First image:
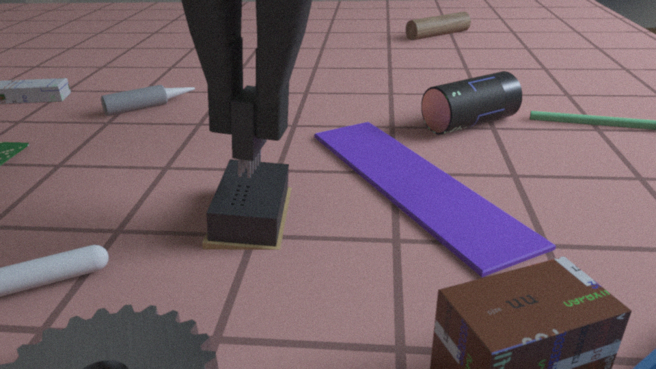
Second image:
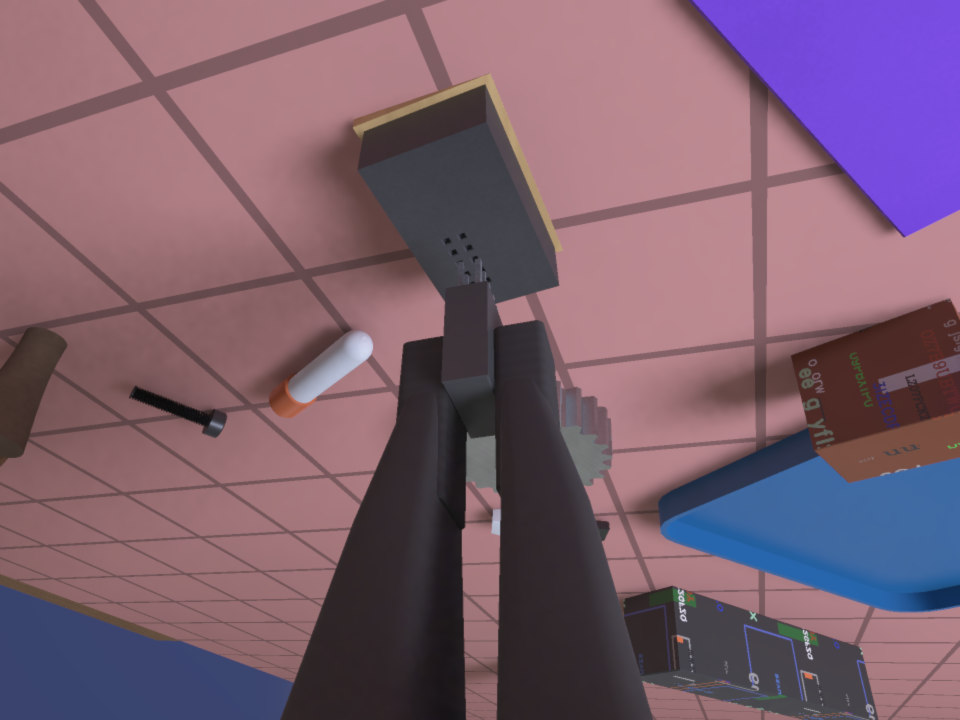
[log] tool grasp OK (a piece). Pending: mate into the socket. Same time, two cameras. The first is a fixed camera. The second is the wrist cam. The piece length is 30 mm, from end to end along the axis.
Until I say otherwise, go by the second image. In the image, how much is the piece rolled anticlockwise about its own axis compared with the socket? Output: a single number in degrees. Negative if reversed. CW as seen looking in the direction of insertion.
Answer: -8

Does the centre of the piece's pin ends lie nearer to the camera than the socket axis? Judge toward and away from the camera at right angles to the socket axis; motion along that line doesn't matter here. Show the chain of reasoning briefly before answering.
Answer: The second image: leading end at (478, 286), socket at (467, 261)
The first image: leading end at (250, 168), socket at (240, 194)
Let g be the gap along the axis, d the offset away from the second image's camera, and s the offset to the right in the second image
s ≈ 2.4 mm
In the second image it looks 5.0 mm out along the axis: 0.69 g + 0.72 d - 0.01 s = 5.0
In the first image it looks 10.1 mm out along the axis: 0.86 g - 0.43 d - 0.27 s = 10.1
Solving: g = 10.8 mm, d = -3.4 mm
Final answer: Yes

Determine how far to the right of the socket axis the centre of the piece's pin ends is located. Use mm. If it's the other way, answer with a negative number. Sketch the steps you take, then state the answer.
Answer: Leading end at (478, 286), socket at (467, 261)
Gap along the axis ≈ 10.8 mm
Pushed straight in, it lands at (478, 250)
Its miss has a component of 10.9 px to the right
Scale that way ≈ 4.65 px/mm
Offset = 10.9 / 4.65 = 2.3 mm
Final answer: 2.3

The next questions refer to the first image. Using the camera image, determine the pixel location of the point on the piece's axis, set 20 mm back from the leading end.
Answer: (249, 120)

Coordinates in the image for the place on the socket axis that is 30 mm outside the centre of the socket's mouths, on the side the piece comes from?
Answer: (239, 123)

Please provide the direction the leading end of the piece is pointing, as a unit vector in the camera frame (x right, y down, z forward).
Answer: [-0.07, 0.87, 0.49]

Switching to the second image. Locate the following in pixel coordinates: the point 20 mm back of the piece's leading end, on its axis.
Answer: (478, 364)

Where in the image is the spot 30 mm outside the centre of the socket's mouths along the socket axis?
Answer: (467, 372)

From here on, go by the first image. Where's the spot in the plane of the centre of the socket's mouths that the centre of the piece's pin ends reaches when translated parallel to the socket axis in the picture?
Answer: (249, 192)

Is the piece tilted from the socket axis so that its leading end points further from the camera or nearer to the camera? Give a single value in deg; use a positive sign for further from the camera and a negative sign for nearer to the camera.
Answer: -1
